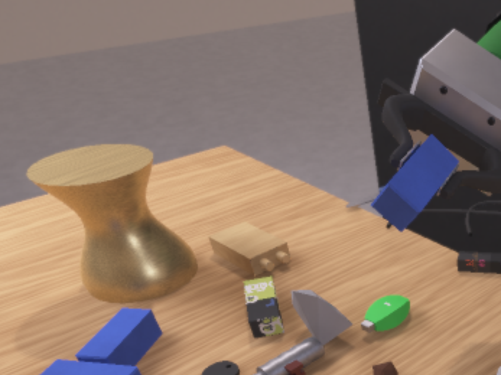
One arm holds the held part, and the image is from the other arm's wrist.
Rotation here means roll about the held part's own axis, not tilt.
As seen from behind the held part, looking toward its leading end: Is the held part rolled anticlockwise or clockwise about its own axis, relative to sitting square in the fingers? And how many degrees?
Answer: Anticlockwise, 15.3 deg
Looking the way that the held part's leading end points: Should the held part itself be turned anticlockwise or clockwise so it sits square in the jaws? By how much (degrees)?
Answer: Clockwise, 15.3 deg
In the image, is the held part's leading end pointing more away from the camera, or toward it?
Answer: Toward
